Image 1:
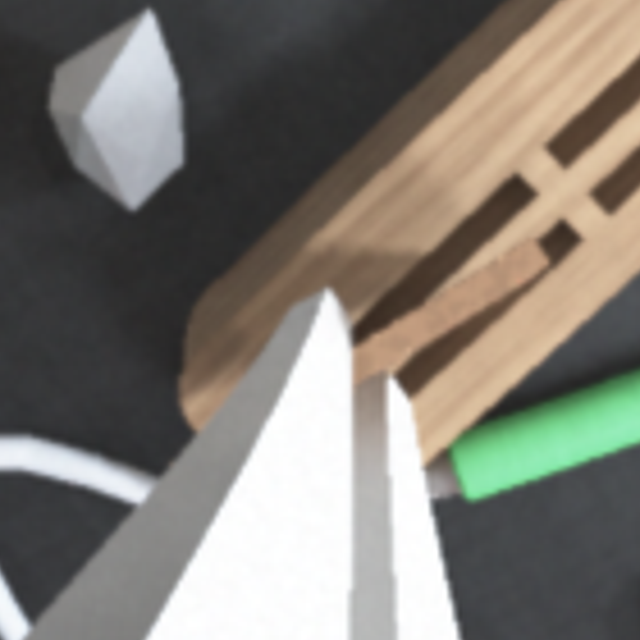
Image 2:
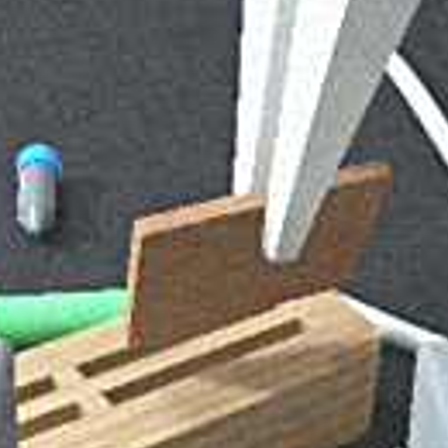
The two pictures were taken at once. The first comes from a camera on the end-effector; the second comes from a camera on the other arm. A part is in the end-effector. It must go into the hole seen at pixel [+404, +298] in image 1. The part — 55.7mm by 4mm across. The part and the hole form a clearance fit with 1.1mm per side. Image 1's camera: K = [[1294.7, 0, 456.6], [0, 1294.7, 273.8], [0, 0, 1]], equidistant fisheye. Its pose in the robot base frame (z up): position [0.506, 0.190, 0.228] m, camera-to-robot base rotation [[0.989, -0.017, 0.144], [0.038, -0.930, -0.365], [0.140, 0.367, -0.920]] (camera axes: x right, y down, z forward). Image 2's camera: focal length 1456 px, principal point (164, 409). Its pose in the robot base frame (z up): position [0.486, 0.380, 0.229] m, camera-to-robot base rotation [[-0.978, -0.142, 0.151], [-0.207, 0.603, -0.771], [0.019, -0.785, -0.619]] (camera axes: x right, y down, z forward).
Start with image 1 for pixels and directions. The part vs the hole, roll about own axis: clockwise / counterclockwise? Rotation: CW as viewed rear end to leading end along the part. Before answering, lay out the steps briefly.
Across its leading end, its midline runs from (374, 347) to (387, 368)
Matched to the hole, that would run from (372, 349) to (389, 366)
So it's rolled about 13° clockwise
So: Clockwise
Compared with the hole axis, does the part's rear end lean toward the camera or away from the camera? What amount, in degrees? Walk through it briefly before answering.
Leading end at (380, 357)
30 mm back along its center line: (366, 361)
If it were straight, that would be at (399, 446)
The difference has a component of 80.6 px toward the camera
At about 6.24 px/mm, that's 80.6 / 6.24 = 12.9 mm
Its rear end leans asin(12.9 / 30) = 25° that way, so its leading end points away from the camera
So: Toward, 25°
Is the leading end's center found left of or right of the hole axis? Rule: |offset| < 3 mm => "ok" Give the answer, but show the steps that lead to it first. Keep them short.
Leading end at (380, 357), hole at (404, 298)
Gap along the axis ≈ 11.8 mm
Pushed straight in, it lands at (375, 328)
Its miss has a component of 36.0 px left
Scale that way ≈ 5.83 px/mm
Offset = 36.0 / 5.83 = 6.2 mm
So: Left
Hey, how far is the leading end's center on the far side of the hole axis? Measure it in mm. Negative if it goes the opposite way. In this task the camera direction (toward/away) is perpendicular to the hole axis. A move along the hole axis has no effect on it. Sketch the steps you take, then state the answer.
Image 1: leading end at (380, 357), hole at (404, 298)
Image 2: leading end at (237, 308), hole at (209, 359)
Let g be the gap along the axis, d the offset away from image 1's camera, and s the offset to the right in image 1
s ≈ -6.2 mm
In image 1 it looks 8.4 mm out along the axis: 0.4 g + 0.92 d + 0.03 s = 8.4
In image 2 it looks 12.3 mm out along the axis: 0.81 g + 0.59 d - 0.04 s = 12.3
Solving: g = 11.8 mm, d = 4.2 mm
So: 4.2
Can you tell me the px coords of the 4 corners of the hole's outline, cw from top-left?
(275, 397), (516, 170), (540, 194), (300, 418)
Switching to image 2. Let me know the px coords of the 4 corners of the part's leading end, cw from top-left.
(121, 330), (342, 272), (349, 286), (127, 345)
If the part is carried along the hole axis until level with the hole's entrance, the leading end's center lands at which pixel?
(234, 349)
